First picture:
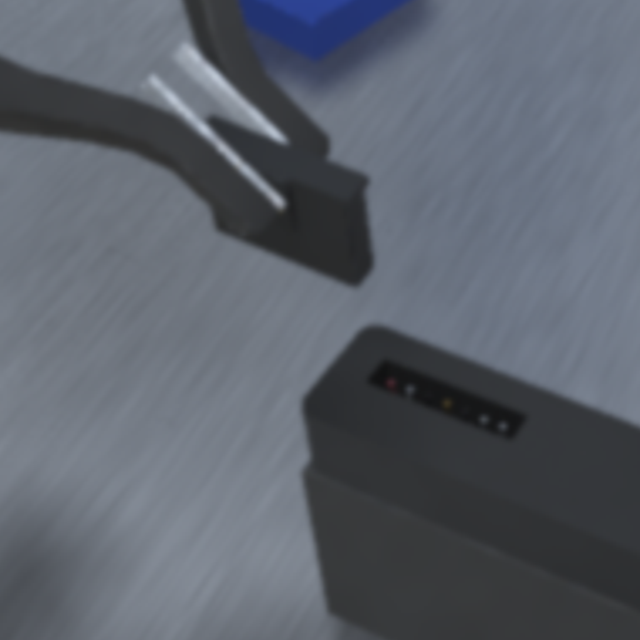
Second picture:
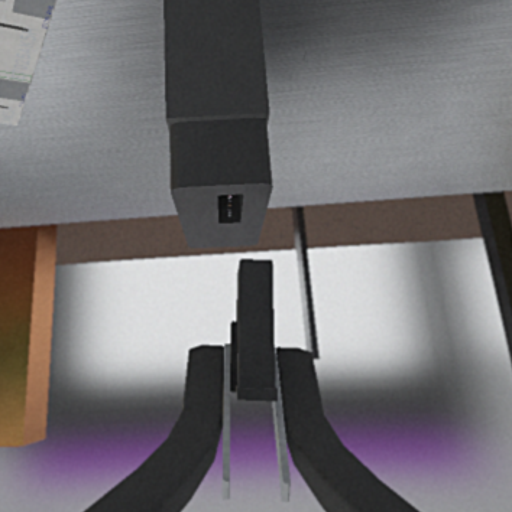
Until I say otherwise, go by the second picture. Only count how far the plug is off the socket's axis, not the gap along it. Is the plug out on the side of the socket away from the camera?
No
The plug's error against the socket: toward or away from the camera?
Toward
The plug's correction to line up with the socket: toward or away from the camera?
Away
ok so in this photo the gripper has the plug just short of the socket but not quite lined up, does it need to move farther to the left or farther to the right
farther to the left
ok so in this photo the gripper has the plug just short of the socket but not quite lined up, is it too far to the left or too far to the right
too far to the right
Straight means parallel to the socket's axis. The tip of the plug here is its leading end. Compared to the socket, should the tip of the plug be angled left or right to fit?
Left.
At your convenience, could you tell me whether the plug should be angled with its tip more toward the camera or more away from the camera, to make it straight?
Away
